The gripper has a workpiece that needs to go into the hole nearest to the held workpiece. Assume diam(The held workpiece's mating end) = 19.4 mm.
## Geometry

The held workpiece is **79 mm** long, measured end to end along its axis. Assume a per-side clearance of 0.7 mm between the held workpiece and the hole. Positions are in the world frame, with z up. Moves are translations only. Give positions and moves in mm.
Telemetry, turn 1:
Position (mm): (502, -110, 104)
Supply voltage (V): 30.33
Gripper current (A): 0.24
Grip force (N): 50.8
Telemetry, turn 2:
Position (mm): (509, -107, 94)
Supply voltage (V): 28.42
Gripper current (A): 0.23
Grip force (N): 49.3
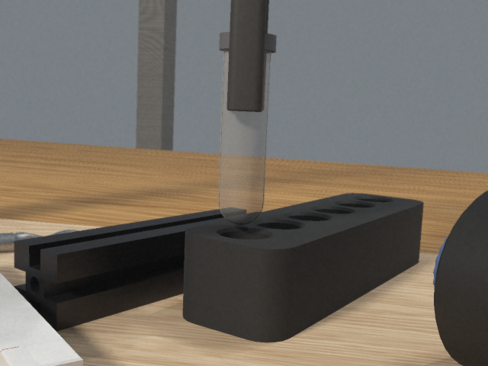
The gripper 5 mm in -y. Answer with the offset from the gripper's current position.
(0, -5, 0)

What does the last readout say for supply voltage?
28.42 V

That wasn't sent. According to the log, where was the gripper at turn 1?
(502, -110, 104)
